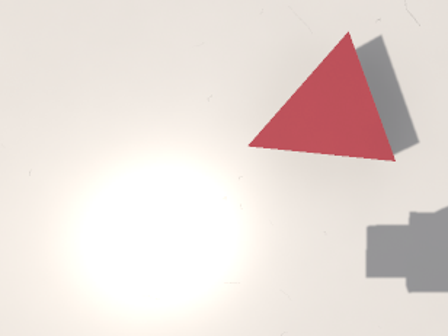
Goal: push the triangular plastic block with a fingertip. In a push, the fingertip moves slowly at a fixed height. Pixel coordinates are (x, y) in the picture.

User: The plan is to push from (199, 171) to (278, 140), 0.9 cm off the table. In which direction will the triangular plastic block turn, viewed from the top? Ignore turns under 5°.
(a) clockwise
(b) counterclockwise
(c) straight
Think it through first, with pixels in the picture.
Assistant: In the picture, it goes mostly right.
The center of mass is at (330, 118).
The push's line passes through the center of mass.
Pushing right, through the center of mass, slides it with almost no turn.
Answer: c
